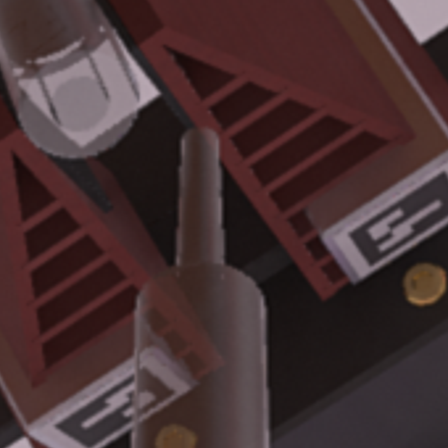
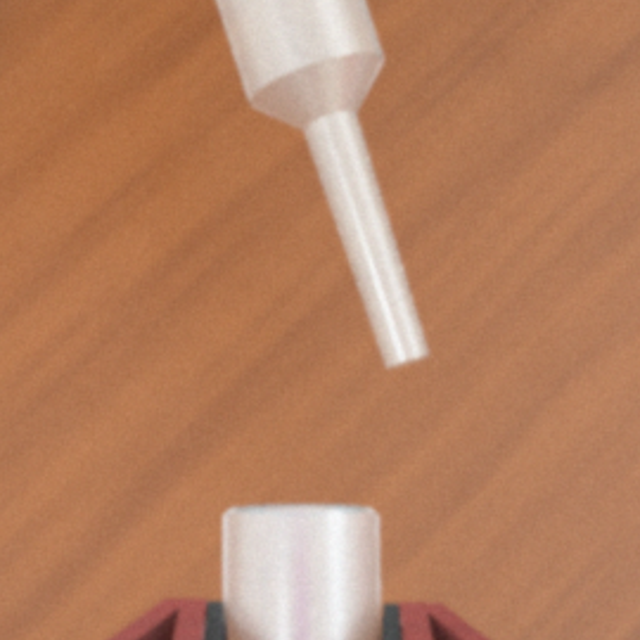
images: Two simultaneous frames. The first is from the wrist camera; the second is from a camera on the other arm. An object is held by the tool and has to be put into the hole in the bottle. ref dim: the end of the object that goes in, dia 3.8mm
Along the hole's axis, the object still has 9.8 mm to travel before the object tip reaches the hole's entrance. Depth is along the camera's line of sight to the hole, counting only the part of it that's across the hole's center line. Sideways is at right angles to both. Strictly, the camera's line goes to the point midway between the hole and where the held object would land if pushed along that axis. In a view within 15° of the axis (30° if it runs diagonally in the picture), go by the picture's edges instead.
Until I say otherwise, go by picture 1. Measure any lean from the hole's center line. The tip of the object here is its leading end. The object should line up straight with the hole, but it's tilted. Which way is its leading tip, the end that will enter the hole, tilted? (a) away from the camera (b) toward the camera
b

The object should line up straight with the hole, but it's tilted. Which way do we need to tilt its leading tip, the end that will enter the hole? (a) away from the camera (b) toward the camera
a

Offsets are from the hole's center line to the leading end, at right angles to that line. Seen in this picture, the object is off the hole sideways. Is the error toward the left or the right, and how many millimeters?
Toward the right, 8.0 mm

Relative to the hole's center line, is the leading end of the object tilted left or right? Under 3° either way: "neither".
Right
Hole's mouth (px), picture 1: [80, 104]
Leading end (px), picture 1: [200, 141]
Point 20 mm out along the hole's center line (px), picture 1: [127, 216]
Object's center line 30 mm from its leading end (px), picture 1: [200, 394]
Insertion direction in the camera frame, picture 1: [-0.18, -0.59, 0.78]
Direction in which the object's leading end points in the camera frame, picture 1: [0.05, -0.74, 0.67]
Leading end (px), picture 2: [408, 361]
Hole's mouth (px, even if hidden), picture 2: [300, 510]
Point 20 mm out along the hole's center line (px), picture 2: [298, 231]
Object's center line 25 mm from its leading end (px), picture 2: [298, 26]
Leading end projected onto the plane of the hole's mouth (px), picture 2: [410, 505]
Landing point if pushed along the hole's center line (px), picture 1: [173, 89]
